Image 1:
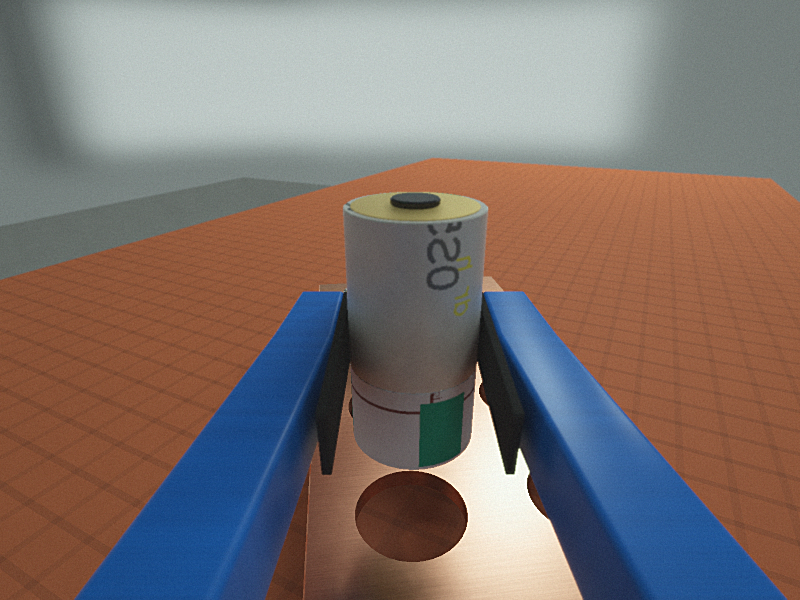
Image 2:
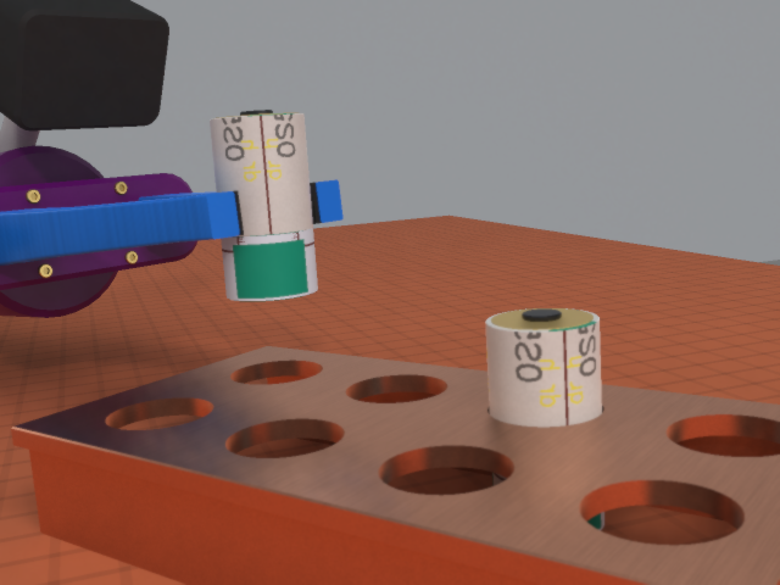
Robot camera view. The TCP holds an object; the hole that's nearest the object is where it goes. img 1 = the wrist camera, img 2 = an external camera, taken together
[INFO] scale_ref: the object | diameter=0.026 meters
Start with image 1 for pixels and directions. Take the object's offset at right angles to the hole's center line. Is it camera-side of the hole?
No.

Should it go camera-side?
Yes.

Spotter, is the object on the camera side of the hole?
No
